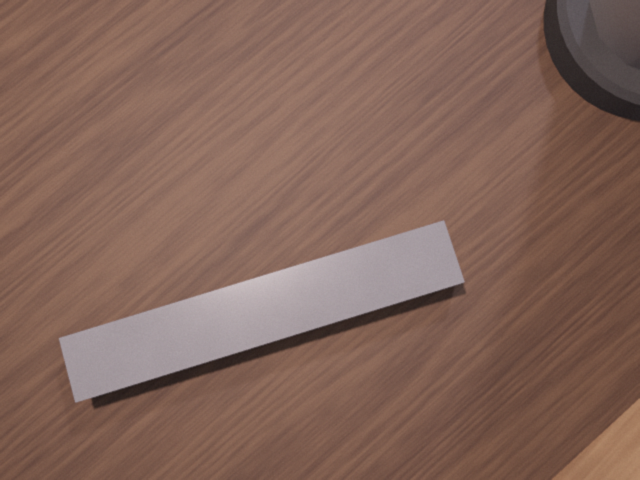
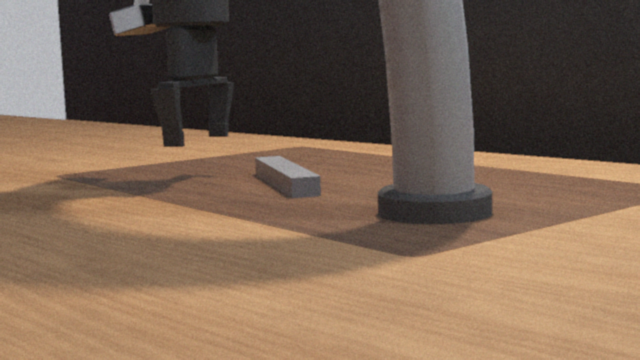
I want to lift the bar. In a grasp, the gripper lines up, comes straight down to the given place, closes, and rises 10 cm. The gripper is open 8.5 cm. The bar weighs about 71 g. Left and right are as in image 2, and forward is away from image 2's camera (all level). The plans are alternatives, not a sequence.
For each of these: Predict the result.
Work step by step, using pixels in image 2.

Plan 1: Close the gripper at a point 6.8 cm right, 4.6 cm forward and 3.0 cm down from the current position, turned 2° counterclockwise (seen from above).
Open fingertips: [252, 168] and [283, 158]
Their height above the table: 1.1 cm
Way in: clear.
The fingers overlap it by 0.7 cm from their tips.
They meet a corner or a slope.
That's too steep for friction to hold.
Answer: It slips out as the fingers close.

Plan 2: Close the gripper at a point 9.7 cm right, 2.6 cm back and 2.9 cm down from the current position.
Open fingertips: [276, 176] and [310, 164]
Their height above the table: 1.3 cm
Way in: a finger hits the bar at [284, 171].
Answer: A finger hits the bar on the way in.

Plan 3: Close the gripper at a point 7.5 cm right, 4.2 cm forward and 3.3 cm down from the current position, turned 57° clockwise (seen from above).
Open fingertips: [234, 168] and [314, 163]
Their height above the table: 0.9 cm
Way in: clear.
The fingers overlap it by 1.0 cm from their tips.
Width at the pads: 2.6 cm
Once gripped, the pads press on it head-on.
Weight: about 71 g
Center of mass: [285, 175], 7.6 cm horizontally from the middle of where it's gripped
The pads can hold that.
Answer: It's held firmly, and lifts cleanly.

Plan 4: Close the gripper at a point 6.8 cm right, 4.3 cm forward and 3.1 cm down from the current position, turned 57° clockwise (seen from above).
Open fingertips: [228, 166] and [307, 162]
Their height above the table: 1.0 cm
Way in: clear.
The fingers overlap it by 0.8 cm from their tips.
Width at the pads: 2.6 cm
Once gripped, the pads press on it head-on.
Weight: about 71 g
Center of mass: [285, 175], 7.7 cm horizontally from the middle of where it's gripped
The pads can hold that.
Answer: It's held firmly, and lifts cleanly.

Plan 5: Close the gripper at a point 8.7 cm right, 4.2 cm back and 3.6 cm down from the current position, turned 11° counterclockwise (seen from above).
Open fingertips: [273, 187] and [292, 174]
Their height above the table: 0.5 cm
Way in: a finger hits the bar at [283, 162].
Answer: A finger hits the bar on the way in.

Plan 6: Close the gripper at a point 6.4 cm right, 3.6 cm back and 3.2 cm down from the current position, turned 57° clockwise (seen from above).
Open fingertips: [216, 178] and [302, 173]
Their height above the table: 0.9 cm
Way in: clear.
The fingers overlap it by 0.9 cm from their tips.
Width at the pads: 2.6 cm
Once gripped, the pads press on it head-on.
Weight: about 71 g
Center of mass: [285, 175], 0.1 cm horizontally from the middle of where it's gripped
The pads can hold that.
Answer: It's held firmly, and lifts cleanly.
